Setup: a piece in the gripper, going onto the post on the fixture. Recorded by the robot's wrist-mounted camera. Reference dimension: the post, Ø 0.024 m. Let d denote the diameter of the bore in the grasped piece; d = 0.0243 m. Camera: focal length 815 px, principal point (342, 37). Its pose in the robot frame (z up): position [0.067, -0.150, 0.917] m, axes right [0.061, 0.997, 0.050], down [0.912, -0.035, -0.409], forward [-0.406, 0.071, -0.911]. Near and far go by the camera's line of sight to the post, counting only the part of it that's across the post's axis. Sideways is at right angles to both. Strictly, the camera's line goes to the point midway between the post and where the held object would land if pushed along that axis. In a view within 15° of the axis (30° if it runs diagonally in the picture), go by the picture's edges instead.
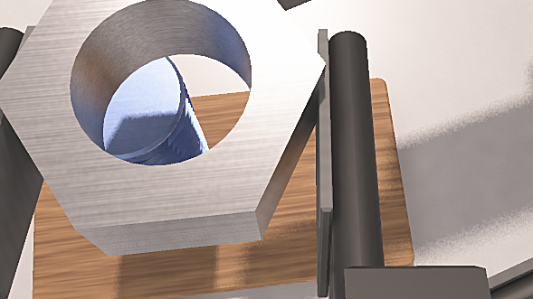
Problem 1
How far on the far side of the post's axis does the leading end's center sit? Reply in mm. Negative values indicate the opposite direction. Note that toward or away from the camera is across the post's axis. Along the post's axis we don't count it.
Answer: -16.4
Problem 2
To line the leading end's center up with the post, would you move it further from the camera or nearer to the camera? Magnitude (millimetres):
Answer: further, 16.4 mm
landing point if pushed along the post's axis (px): (194, 155)
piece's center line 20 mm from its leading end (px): (162, 79)
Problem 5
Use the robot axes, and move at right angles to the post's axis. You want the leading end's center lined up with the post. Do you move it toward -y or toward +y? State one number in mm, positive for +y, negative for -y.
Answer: -13.5
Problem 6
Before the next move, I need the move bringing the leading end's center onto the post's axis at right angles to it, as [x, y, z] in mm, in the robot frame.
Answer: [-11.6, -13.5, 0.0]
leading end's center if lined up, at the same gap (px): (98, 60)
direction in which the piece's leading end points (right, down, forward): [-0.05, 0.41, 0.91]
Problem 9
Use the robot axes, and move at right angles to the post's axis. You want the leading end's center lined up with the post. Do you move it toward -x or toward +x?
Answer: -x
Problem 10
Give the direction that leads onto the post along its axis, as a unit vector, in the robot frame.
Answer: [0.00, 0.00, -1.00]
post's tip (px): (119, 97)
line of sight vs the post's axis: 23 deg
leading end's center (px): (181, 125)
